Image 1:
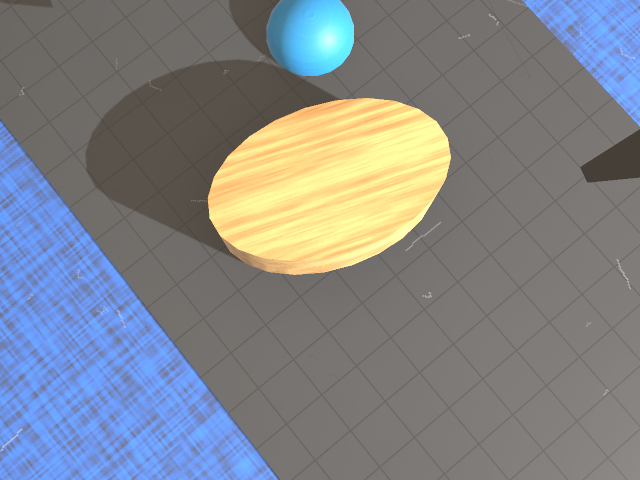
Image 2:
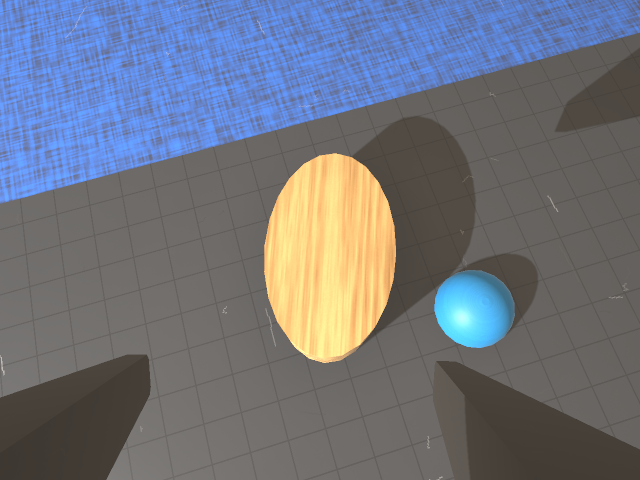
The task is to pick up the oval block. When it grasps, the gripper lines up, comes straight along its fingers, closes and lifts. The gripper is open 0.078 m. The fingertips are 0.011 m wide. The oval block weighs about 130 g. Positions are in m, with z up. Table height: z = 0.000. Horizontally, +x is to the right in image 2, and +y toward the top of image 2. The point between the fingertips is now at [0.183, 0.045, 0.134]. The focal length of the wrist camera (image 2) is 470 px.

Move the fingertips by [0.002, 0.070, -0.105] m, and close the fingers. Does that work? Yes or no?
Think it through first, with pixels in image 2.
Open fingertips: [238, 243] and [384, 246]
Their height above the table: 0.029 m
Way in: a finger hits the oval block at [395, 260].
Answer: No
